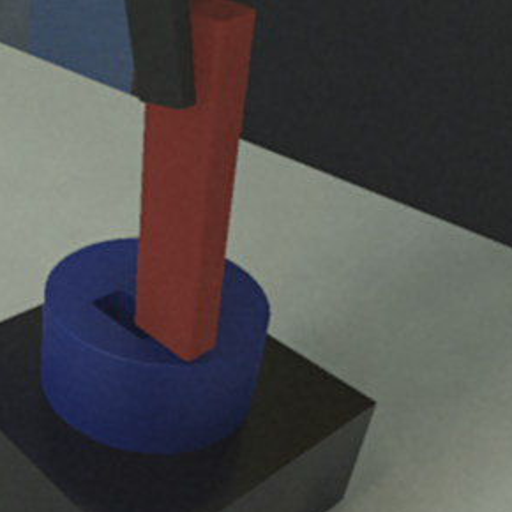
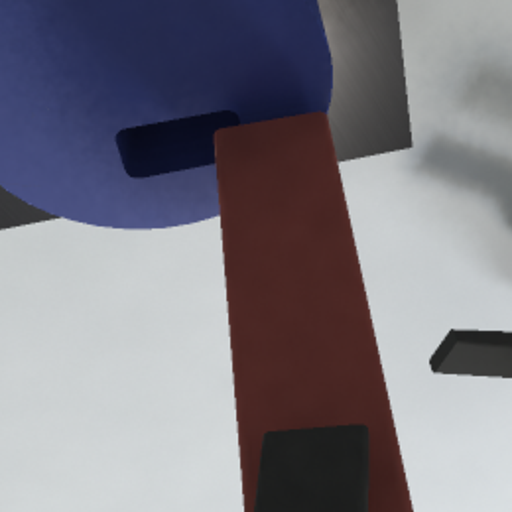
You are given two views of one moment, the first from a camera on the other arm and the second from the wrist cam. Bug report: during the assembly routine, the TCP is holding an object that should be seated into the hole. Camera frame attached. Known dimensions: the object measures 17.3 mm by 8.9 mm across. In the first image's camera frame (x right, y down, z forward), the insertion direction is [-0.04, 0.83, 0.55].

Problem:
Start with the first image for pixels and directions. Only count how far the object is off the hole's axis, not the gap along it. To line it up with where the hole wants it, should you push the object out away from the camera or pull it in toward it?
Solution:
Push out

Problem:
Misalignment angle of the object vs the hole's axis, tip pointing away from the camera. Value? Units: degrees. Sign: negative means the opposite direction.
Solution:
4

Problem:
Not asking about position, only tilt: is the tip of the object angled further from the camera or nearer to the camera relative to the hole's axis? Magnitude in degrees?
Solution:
Further, 4°

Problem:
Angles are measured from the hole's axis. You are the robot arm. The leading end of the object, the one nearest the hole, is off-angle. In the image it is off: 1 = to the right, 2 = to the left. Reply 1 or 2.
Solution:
1

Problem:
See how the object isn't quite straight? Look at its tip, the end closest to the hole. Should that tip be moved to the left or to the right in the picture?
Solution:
Left
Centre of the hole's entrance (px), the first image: (131, 313)
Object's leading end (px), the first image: (174, 333)
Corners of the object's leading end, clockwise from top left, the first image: (132, 321), (161, 306), (217, 345), (187, 362)
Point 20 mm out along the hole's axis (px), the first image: (139, 239)
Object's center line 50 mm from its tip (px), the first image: (191, 122)
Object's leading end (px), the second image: (274, 141)
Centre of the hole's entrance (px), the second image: (182, 144)
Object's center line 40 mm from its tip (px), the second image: (306, 353)
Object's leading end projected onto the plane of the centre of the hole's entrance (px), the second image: (272, 129)
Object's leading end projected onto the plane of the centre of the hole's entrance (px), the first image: (172, 344)

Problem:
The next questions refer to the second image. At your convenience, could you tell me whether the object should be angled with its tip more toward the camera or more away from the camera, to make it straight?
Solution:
Away
